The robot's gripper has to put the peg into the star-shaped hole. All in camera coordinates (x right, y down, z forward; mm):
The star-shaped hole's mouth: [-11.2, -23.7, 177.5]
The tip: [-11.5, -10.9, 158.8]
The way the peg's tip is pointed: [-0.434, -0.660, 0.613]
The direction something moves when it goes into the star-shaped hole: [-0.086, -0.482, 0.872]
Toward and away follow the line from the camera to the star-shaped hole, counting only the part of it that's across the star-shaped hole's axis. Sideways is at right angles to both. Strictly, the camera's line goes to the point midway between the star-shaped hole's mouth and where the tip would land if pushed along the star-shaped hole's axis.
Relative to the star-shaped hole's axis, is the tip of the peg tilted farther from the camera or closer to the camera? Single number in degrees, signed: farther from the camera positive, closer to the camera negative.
-18
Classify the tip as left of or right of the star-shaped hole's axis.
left
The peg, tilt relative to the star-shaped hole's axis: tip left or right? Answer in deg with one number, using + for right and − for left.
-21
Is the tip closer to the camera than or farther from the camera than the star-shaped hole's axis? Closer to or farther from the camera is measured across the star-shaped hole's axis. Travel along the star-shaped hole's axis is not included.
farther
